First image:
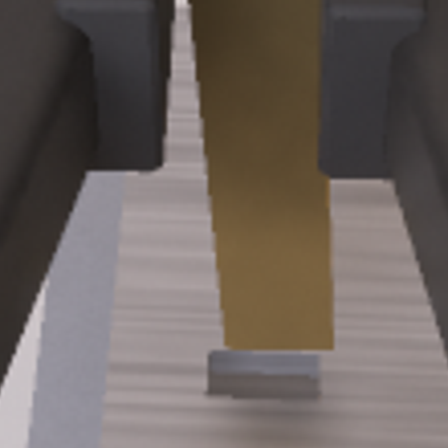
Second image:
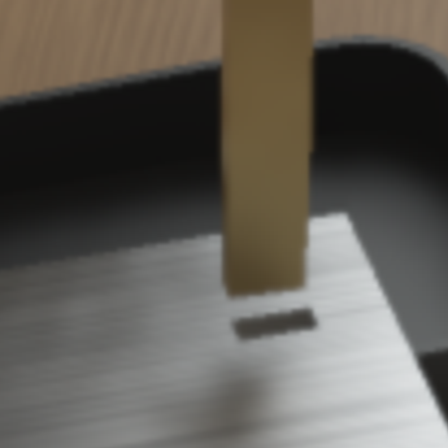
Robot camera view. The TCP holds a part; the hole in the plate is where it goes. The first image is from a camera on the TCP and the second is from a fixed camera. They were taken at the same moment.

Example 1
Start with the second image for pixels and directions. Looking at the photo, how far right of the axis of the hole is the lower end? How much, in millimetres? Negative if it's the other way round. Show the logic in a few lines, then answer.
Lower end at (263, 284), hole at (274, 324)
Gap along the axis ≈ 6.5 mm
Pushed straight in, it lands at (266, 330)
Its miss has a component of 9.1 px left
Scale that way ≈ 8.43 px/mm
Offset = 9.1 / 8.43 = 1.1 mm
Final answer: -1.1
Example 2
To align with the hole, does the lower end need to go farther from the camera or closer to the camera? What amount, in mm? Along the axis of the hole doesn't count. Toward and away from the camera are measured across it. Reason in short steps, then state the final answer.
The second image: lower end at (263, 284), hole at (274, 324)
The first image: lower end at (279, 328), hole at (263, 375)
Let g be the gap along the axis, d the offset away from the second image's camera, and s the offset to the right in the second image
s ≈ -1.1 mm
In the second image it looks 4.6 mm out along the axis: 0.82 g + 0.57 d = 4.6
In the first image it looks 3.9 mm out along the axis: 0.48 g - 0.86 d + 0.2 s = 3.9
Solving: g = 6.4 mm, d = -1.2 mm
Final answer: farther, 1.2 mm
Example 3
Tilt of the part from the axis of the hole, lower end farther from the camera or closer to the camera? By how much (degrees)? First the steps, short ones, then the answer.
If it were straight, the part would be seen about 56° from end-on
It's seen about 56° from end-on
Its top leans 56 - 56 = 0°
Final answer: 0°
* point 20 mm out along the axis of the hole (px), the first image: (265, 255)
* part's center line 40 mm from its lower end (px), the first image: (260, 49)
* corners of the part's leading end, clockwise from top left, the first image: (227, 307), (333, 308), (333, 350), (225, 349)
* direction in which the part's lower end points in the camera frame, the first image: [0.06, 0.69, 0.72]
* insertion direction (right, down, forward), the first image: [0.01, 0.69, 0.72]
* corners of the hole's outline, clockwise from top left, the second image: (229, 320), (310, 306), (320, 328), (238, 342)
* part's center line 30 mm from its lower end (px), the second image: (266, 55)
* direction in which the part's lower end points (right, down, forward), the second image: [-0.02, 0.73, 0.69]
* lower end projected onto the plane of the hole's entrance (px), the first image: (278, 365)
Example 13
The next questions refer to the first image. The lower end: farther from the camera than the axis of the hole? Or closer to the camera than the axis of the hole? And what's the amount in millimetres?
farther, 1.0 mm
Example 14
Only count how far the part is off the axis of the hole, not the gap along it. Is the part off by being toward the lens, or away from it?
Away from the lens, 1.0 mm.
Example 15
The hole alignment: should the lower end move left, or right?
left
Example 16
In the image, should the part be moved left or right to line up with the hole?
Left
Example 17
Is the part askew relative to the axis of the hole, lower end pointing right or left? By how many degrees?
right, 3°
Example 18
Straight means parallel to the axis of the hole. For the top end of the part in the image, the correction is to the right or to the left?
right
